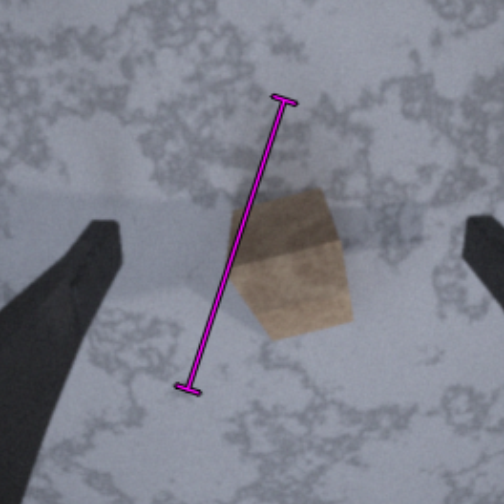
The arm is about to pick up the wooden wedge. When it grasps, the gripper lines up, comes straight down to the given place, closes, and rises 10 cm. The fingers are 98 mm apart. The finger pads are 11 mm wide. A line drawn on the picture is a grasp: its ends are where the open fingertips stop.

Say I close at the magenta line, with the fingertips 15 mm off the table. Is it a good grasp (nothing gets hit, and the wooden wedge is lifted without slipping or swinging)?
No.
